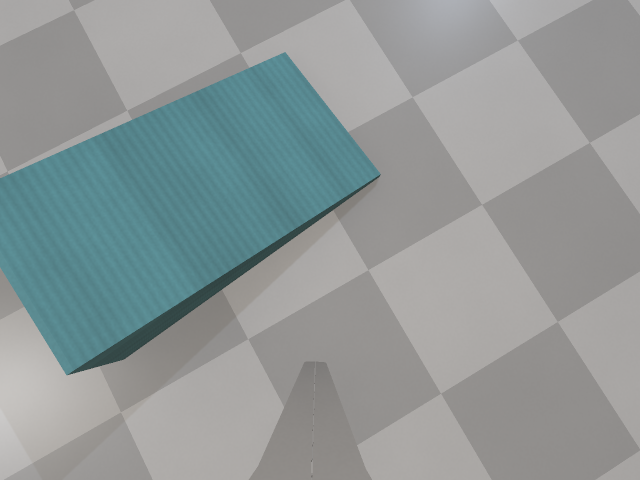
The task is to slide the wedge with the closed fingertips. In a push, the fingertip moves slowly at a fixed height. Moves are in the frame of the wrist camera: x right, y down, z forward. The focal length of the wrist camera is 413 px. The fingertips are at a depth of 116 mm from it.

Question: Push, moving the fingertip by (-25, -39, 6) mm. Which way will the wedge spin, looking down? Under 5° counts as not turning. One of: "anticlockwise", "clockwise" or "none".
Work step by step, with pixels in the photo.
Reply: The push goes from (315, 367) to (228, 228).
In the photo, it goes mostly up.
The center of mass is at (163, 216).
The push's line passes right of the center of mass.
Pushing up, right of the center of mass, turns it counterclockwise.
Answer: anticlockwise

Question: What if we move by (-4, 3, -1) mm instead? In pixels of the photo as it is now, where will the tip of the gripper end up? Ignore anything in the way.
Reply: (300, 377)
